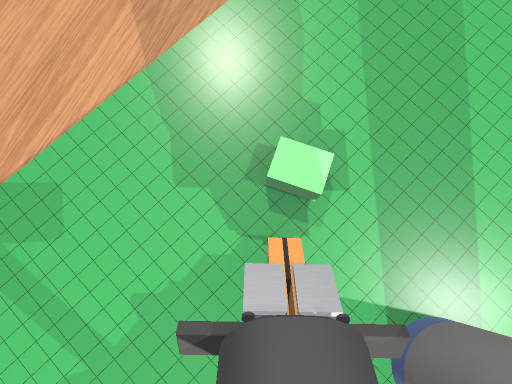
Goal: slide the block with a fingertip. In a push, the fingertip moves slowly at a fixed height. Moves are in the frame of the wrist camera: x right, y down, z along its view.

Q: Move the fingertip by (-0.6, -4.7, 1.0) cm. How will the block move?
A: It slides, and turns clockwise by about 45° (seen from above).

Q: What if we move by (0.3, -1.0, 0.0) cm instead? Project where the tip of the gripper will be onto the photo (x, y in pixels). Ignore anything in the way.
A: (289, 231)

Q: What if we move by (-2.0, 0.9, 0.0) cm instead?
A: (244, 267)

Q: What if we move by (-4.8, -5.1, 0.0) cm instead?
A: (190, 152)
